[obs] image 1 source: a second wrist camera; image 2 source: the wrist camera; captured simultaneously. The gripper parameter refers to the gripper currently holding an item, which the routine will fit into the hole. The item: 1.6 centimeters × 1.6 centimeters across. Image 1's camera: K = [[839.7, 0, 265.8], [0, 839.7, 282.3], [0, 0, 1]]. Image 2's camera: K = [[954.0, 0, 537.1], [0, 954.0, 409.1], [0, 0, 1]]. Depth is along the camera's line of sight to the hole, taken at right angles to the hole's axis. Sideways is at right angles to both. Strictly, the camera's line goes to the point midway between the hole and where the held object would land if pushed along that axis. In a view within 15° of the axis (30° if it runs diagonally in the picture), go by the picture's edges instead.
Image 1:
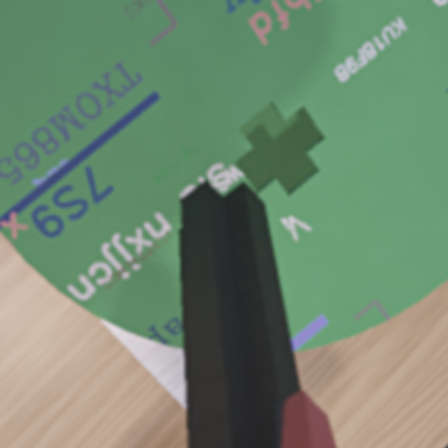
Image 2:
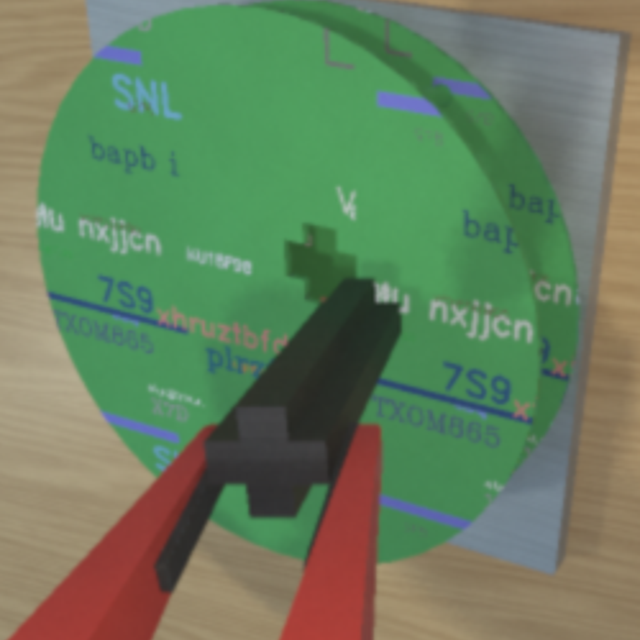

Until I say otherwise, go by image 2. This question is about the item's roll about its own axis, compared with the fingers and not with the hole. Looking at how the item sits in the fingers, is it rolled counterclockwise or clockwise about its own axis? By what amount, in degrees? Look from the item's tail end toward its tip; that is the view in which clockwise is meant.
0 degrees
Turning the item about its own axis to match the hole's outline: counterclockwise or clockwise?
Clockwise
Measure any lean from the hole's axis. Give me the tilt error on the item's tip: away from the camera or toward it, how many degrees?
Away from the camera, 20°
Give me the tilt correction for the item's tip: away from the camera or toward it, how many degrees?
Toward the camera, 20°
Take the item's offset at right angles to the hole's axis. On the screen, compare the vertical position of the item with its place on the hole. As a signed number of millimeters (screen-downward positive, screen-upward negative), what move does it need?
-13.4 mm
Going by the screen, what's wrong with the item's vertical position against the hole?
It's low
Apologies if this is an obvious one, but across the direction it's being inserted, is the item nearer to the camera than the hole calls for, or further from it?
nearer
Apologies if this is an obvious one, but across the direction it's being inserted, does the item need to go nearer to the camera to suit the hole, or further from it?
further
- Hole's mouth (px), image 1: [280, 150]
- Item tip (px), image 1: [221, 216]
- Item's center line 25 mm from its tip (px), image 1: [231, 300]
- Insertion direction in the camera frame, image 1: [-0.32, -0.33, 0.89]
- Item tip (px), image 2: [362, 316]
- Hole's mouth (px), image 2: [320, 265]
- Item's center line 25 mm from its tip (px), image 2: [338, 353]
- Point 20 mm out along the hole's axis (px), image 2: [266, 293]
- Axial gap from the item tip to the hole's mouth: 14.1 mm
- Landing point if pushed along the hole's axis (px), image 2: [395, 295]
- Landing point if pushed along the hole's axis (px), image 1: [201, 197]
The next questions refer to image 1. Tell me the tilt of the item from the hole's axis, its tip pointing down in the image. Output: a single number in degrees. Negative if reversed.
-17
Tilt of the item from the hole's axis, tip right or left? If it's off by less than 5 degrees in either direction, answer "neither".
Right
